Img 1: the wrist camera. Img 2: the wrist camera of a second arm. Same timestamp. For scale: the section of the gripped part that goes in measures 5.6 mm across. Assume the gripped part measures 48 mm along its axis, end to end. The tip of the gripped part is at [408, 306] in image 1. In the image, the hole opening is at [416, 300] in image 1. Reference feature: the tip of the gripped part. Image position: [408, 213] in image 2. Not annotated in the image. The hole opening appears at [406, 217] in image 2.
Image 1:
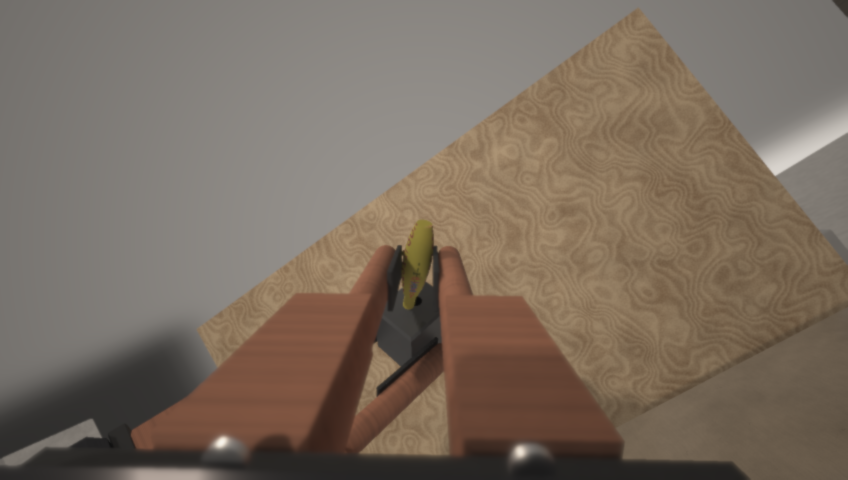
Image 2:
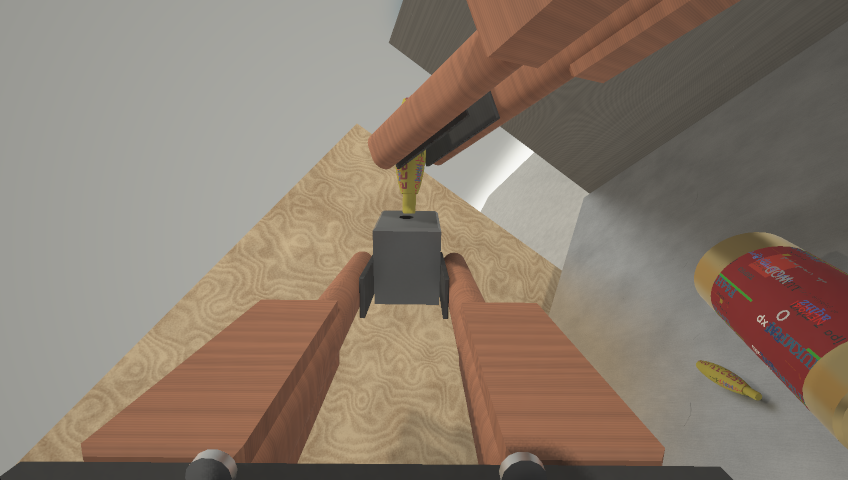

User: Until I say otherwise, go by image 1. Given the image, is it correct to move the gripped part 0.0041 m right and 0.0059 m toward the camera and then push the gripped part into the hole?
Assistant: Not yet. That move goes the wrong way. Tilt the gripped part's back end 10° left and 9° toward the camera, pivoting on its tip. Move the gripped part 0.0041 m right and 0.0059 m away from the camera. Then guide it straight in.
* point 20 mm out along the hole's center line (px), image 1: [415, 274]
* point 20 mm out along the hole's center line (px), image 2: [406, 172]
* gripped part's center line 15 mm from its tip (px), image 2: [409, 178]
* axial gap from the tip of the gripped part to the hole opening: 0.0034 m
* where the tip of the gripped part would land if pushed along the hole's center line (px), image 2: [408, 221]
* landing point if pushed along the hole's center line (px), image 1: [408, 310]
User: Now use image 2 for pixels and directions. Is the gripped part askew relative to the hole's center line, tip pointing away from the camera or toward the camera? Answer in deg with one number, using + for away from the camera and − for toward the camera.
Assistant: -14
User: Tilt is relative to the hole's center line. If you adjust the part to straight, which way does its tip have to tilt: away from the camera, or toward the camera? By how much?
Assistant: Away from the camera, 14 degrees
